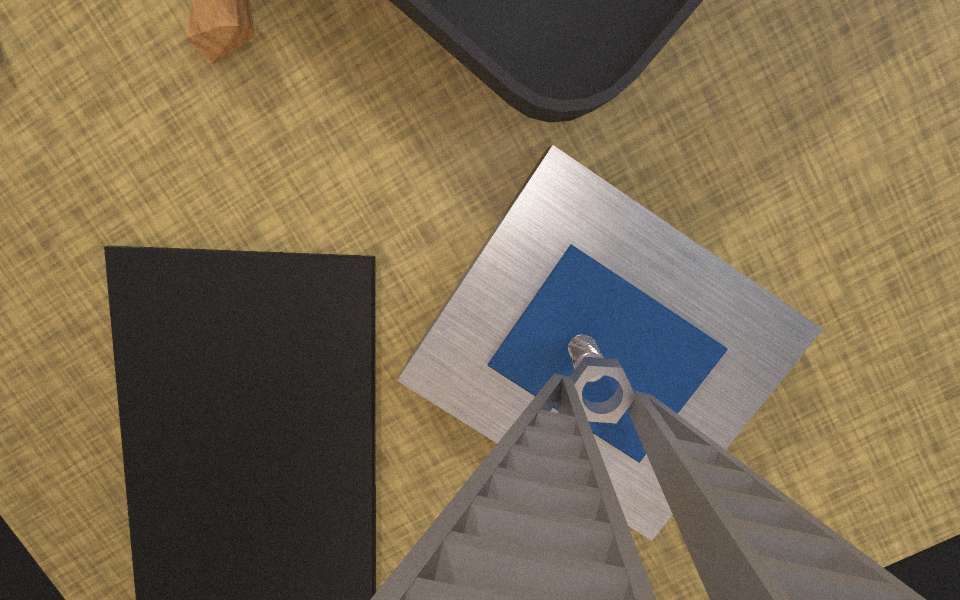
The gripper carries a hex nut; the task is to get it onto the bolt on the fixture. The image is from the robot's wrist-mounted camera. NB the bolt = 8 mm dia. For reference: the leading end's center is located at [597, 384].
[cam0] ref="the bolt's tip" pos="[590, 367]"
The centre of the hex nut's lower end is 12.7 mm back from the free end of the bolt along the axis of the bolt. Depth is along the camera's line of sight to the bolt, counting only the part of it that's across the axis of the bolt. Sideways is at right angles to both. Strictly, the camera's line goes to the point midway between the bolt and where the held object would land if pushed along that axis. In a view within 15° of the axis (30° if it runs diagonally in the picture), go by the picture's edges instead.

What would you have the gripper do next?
It's lined up and straight, so guide it straight on.

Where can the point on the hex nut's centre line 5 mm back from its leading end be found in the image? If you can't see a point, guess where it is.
[601, 391]

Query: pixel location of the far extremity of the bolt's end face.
[596, 381]

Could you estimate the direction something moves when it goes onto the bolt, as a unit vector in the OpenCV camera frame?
[0.04, -0.21, 0.98]

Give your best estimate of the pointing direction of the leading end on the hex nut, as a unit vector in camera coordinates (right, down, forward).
[0.04, -0.21, 0.98]

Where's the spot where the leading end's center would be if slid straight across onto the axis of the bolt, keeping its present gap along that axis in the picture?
[597, 384]

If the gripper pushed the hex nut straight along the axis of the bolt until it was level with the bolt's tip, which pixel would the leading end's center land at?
[590, 367]

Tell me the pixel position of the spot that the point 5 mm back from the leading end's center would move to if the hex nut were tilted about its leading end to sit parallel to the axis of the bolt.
[601, 391]

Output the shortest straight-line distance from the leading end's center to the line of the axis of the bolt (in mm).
0
